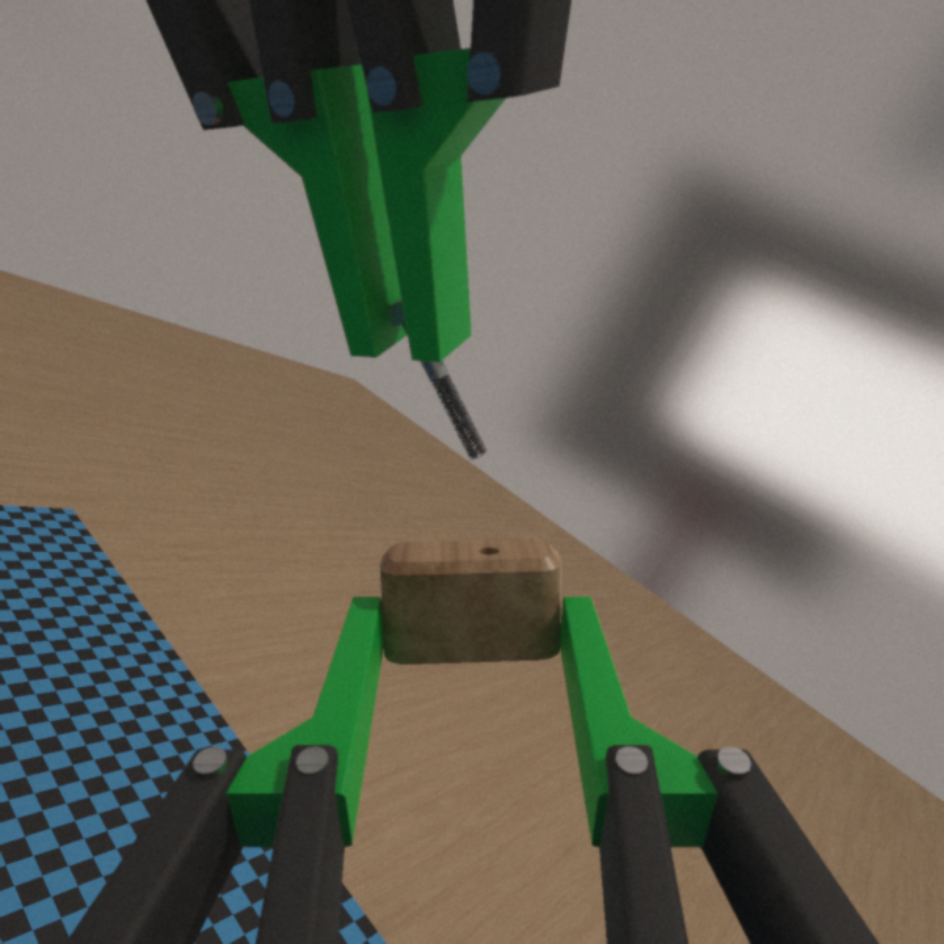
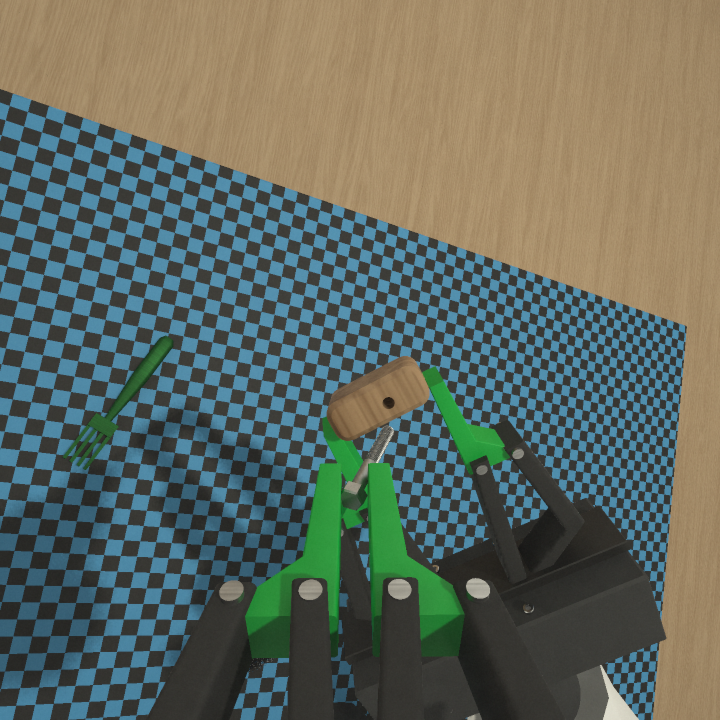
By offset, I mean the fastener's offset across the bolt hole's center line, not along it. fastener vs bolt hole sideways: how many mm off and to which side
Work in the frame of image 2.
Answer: 1.0 mm, left

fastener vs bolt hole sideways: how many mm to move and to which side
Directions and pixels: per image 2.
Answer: 1.0 mm, right

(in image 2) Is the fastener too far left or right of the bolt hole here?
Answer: left

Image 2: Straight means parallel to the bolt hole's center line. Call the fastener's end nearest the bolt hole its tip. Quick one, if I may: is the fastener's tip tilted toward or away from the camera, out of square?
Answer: Toward

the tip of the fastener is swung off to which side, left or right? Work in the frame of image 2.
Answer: right

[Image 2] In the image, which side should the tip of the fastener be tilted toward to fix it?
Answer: Left

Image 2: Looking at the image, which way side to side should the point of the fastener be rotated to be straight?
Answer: Left

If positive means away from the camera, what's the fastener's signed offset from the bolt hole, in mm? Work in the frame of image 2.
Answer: +3.0 mm

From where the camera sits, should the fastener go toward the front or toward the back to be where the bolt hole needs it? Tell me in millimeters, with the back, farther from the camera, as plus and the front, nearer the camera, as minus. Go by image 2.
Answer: -3.0 mm
